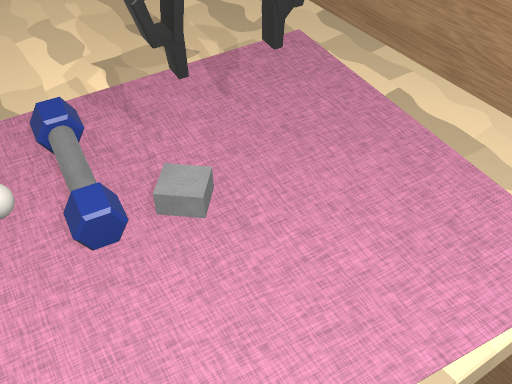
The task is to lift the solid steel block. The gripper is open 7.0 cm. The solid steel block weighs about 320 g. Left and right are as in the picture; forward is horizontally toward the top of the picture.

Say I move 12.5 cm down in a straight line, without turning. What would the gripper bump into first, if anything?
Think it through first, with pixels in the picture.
Path of the gripper's tip: [226, 57] to [234, 182]
Height above the table: 13.7 cm to 1.2 cm
After 11.3 cm, a finger hits the solid steel block at [192, 179].
Answer: The solid steel block
